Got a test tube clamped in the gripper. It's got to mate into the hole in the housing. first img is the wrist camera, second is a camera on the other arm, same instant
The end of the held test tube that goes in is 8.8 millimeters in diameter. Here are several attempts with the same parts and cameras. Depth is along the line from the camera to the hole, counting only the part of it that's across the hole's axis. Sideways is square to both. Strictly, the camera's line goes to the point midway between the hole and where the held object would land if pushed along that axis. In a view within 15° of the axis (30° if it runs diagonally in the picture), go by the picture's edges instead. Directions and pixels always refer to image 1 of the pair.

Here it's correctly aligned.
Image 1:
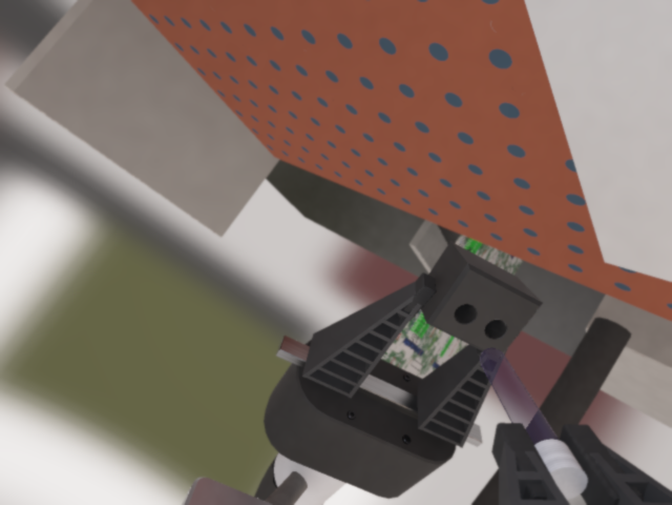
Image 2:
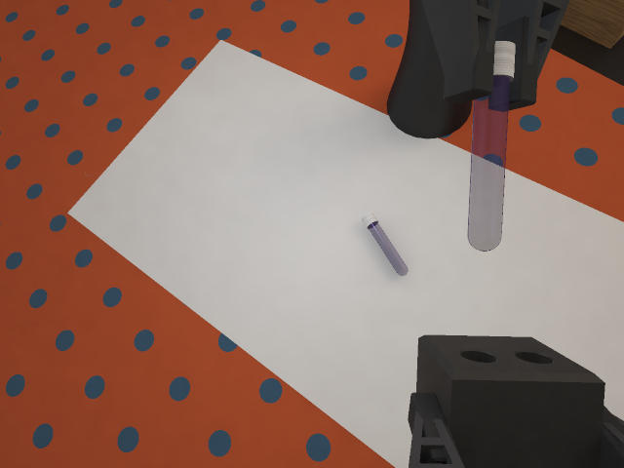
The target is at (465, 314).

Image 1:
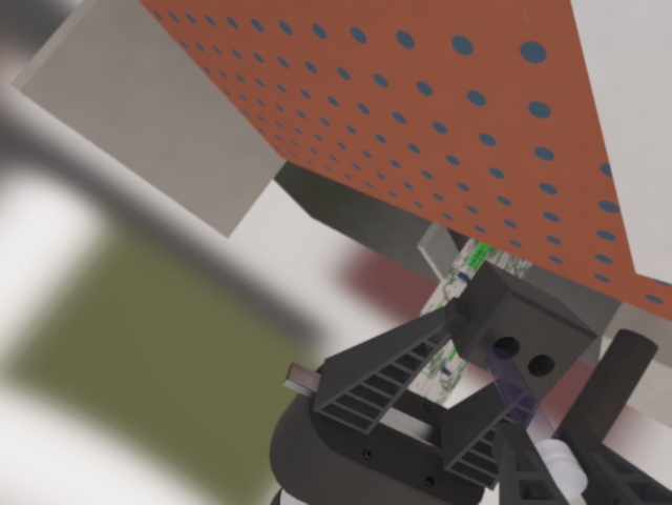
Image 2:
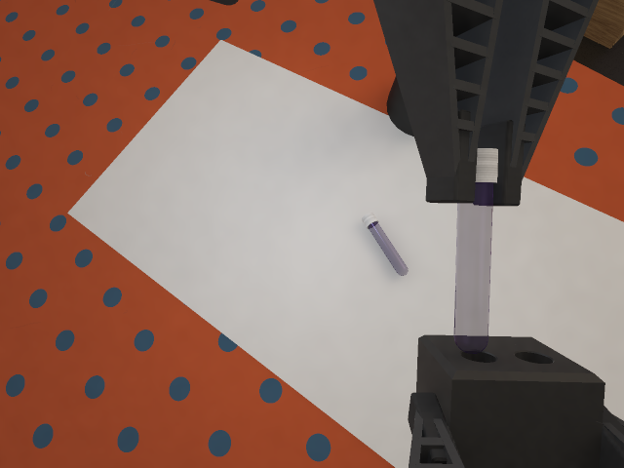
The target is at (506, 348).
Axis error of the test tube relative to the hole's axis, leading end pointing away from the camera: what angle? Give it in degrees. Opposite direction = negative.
+1
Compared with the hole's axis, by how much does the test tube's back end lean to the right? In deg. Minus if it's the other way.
-1
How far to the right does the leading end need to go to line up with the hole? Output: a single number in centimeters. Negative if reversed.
+0.46
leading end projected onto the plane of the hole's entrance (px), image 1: (492, 350)

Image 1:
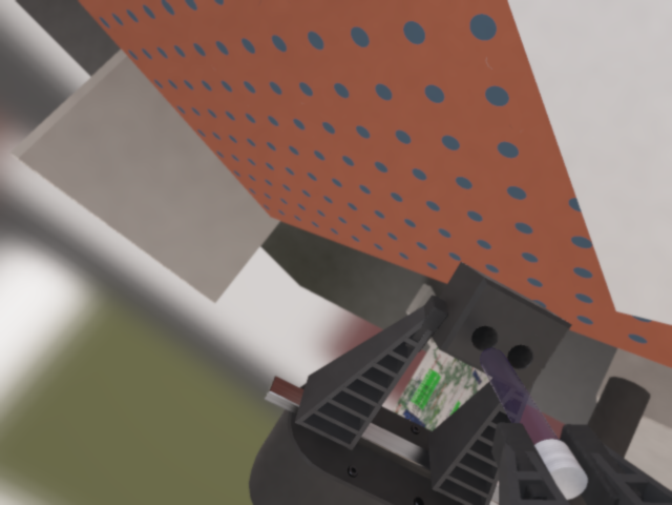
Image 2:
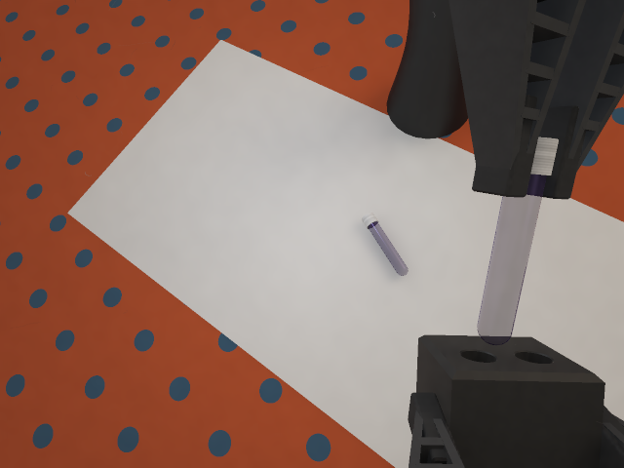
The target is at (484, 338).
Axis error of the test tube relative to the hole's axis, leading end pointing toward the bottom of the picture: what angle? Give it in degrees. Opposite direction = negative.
-10
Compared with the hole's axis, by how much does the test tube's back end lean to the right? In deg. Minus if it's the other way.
-1
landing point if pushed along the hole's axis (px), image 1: (484, 348)

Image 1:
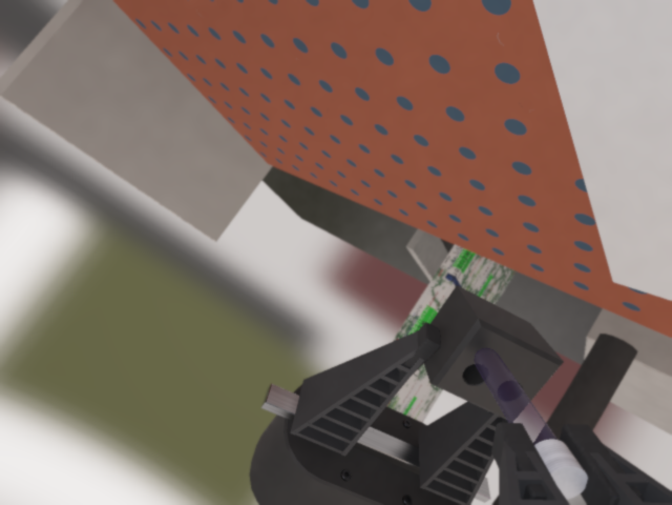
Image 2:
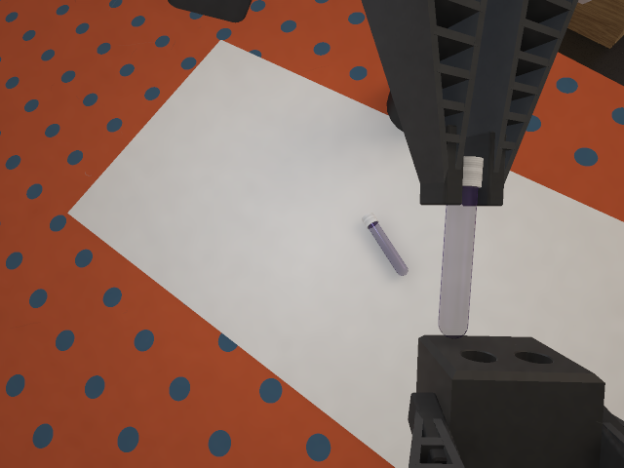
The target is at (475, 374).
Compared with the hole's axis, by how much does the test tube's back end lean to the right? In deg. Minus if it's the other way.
+2
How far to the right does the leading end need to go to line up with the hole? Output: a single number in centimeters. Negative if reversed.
-0.59
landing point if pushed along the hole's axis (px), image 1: (481, 350)

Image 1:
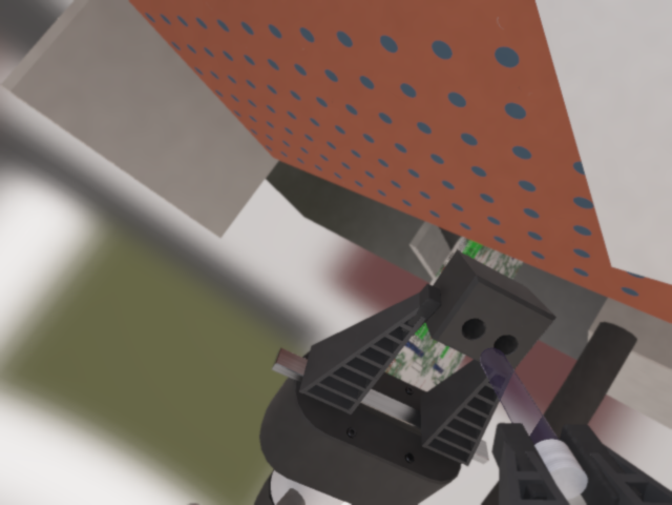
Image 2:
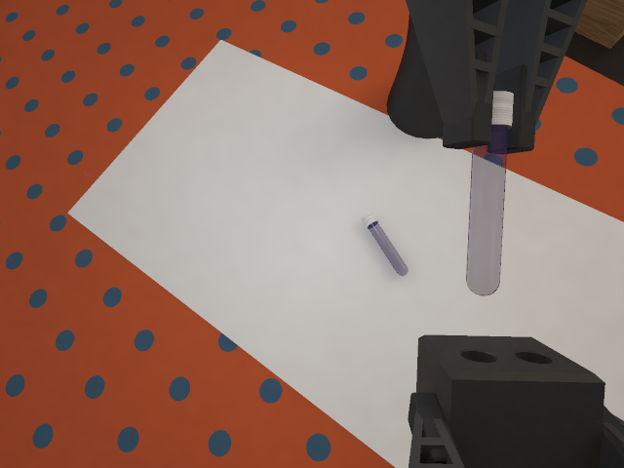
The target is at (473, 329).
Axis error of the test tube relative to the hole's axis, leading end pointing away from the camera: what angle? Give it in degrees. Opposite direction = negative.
0
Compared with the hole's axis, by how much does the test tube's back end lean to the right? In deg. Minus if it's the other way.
0
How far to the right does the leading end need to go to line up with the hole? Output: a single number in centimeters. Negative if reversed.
-0.02
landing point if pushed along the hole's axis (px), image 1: (474, 329)

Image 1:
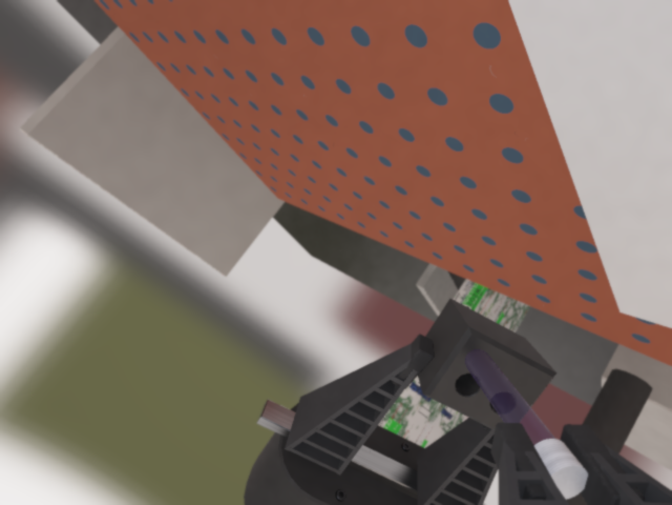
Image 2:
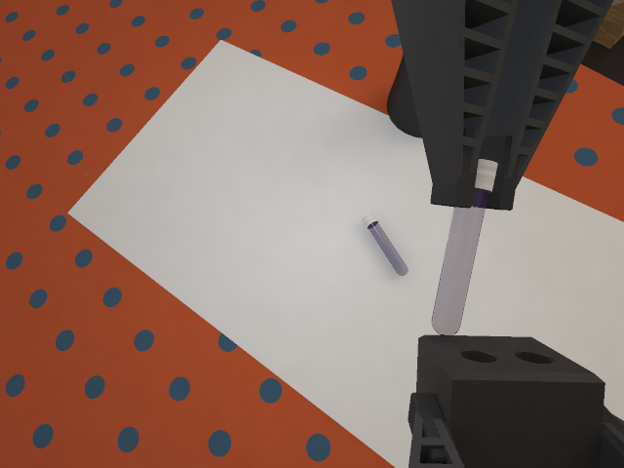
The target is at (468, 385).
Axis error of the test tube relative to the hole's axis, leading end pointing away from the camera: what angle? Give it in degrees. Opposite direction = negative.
-8
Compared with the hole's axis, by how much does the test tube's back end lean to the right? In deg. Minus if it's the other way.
+4
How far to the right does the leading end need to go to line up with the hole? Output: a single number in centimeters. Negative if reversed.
-0.68
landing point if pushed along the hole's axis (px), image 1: (471, 352)
